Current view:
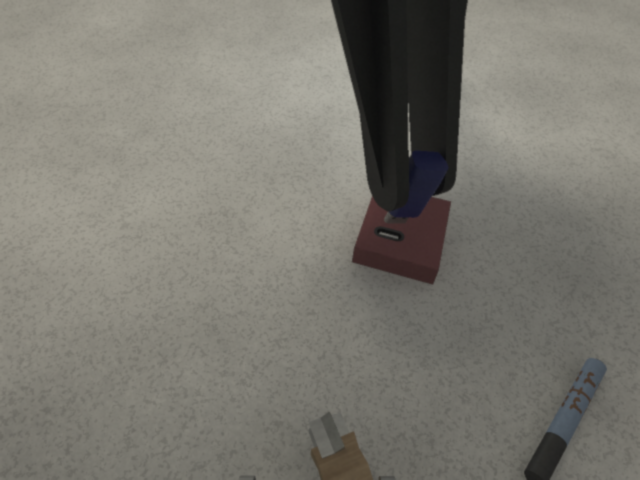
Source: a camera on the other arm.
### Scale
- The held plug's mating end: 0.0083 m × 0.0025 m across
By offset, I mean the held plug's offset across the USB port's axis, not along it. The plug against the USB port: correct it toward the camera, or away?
toward the camera

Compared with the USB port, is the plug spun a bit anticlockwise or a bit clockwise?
anticlockwise

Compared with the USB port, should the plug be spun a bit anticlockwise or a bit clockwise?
clockwise

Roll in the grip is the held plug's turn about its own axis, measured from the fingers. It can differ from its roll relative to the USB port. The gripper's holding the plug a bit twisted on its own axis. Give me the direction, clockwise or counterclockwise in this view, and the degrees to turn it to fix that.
Counterclockwise, 17°

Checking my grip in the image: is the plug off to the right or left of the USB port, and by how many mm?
Right, 0.9 mm

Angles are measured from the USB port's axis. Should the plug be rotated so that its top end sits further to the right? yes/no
no

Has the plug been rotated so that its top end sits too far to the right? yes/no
yes

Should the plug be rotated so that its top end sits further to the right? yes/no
no
